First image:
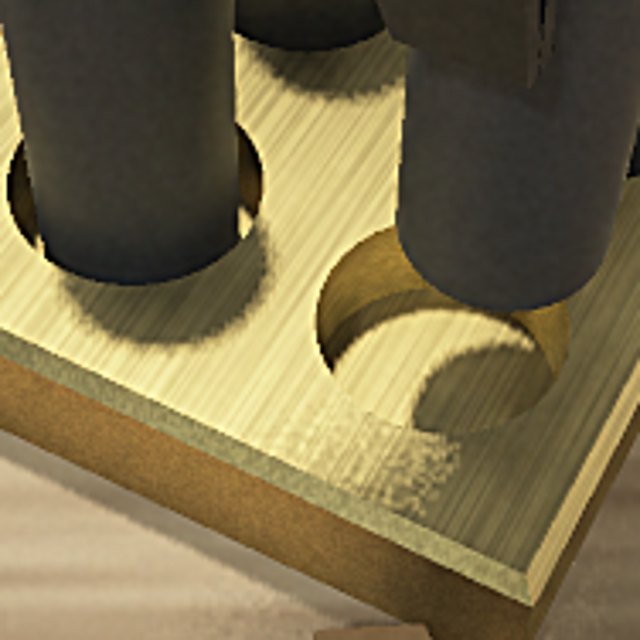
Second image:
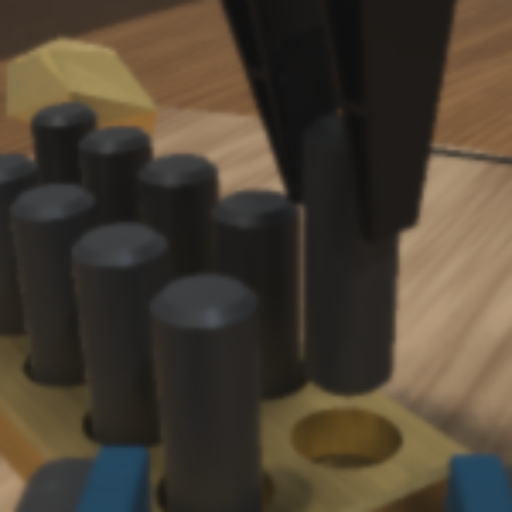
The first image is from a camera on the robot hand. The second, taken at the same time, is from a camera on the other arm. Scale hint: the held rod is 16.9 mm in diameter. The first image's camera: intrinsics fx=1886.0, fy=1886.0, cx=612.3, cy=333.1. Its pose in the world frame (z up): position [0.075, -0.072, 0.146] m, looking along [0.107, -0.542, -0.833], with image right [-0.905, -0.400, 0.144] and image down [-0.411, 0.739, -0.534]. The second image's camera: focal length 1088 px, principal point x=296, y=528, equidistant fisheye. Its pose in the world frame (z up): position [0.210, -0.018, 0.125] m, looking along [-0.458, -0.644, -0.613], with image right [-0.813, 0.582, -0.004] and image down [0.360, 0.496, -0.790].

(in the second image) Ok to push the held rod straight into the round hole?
Not yet. Move the held rod 4 mm toward the camera. Then slide it straight in.
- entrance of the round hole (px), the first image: x=444, y=322
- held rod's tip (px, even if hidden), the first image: x=501, y=235
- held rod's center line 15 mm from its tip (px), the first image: x=520, y=116
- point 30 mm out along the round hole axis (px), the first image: x=474, y=89
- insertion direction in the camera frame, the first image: [-0.14, 0.53, 0.83]
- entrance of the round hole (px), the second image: x=346, y=437
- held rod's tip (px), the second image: x=347, y=378
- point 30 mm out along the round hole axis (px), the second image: x=349, y=291
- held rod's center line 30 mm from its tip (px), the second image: x=351, y=228
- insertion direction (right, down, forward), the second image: [0.00, 0.79, 0.61]
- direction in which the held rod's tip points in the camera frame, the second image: [0.00, 0.79, 0.62]
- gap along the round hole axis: 10 mm
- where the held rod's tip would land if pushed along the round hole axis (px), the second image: x=346, y=425
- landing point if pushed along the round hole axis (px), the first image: x=489, y=306
